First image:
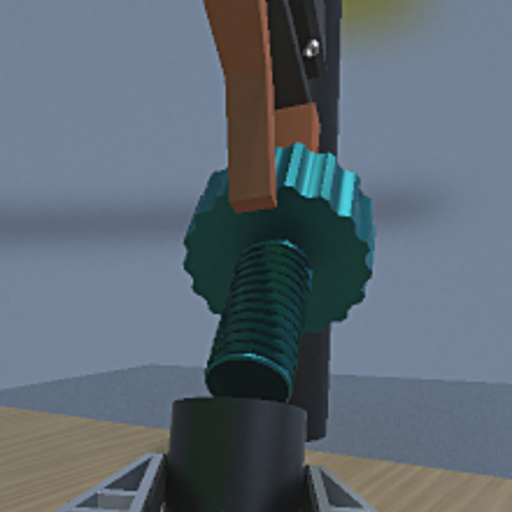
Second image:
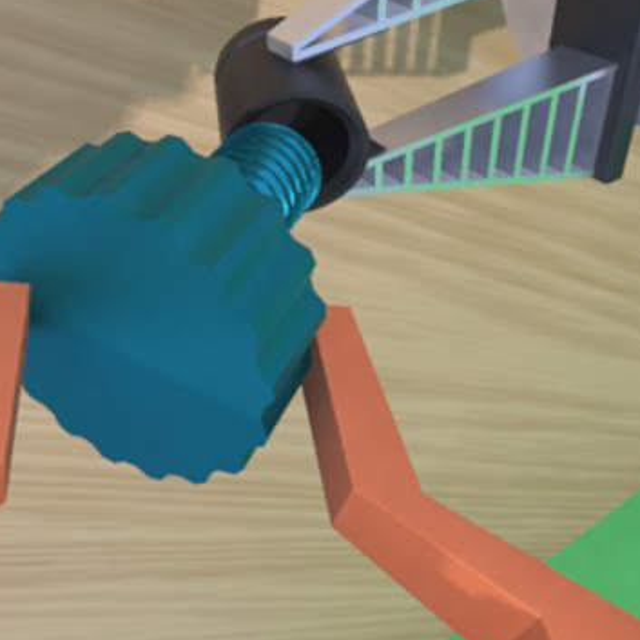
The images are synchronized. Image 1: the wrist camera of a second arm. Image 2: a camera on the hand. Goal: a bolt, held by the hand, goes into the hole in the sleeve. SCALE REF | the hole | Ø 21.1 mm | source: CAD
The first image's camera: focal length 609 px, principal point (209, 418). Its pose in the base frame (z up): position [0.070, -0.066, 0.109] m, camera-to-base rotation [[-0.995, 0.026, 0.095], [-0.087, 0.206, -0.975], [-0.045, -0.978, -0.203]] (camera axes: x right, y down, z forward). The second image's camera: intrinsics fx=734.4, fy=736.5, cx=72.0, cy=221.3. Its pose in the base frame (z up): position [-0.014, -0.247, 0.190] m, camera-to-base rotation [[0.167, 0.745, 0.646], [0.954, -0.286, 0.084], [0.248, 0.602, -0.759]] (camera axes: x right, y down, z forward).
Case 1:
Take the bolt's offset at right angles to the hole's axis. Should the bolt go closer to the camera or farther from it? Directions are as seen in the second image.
Farther

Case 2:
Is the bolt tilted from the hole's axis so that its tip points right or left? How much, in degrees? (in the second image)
27° right

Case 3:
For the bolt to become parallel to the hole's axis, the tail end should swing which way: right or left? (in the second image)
Right

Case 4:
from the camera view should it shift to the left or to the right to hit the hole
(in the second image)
to the right

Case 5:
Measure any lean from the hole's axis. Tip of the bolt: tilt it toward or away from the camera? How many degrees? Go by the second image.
Toward, 12°

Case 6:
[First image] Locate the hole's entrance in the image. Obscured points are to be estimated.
(239, 409)

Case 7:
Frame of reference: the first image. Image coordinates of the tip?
(247, 387)

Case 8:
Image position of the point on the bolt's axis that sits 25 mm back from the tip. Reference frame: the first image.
(265, 308)

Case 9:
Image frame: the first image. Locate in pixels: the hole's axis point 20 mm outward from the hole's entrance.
(245, 316)

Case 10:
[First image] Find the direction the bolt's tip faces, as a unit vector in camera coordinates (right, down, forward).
[-0.21, 0.79, -0.58]

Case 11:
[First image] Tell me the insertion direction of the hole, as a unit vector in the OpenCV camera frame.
[-0.08, 0.99, -0.13]

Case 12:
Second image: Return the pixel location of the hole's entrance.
(295, 156)

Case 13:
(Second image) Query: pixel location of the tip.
(271, 168)

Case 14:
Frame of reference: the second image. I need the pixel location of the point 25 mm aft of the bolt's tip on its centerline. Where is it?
(211, 232)

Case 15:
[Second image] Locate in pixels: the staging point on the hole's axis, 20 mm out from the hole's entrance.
(310, 217)

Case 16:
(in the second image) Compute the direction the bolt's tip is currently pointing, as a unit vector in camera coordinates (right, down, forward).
[0.58, -0.47, 0.67]

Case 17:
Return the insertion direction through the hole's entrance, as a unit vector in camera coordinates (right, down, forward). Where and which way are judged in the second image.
[0.11, -0.59, 0.80]

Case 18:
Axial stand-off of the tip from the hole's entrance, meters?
0.0056 m

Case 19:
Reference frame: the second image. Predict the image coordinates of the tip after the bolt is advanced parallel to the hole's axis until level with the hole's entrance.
(268, 153)

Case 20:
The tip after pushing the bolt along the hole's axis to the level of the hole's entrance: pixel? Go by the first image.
(245, 413)
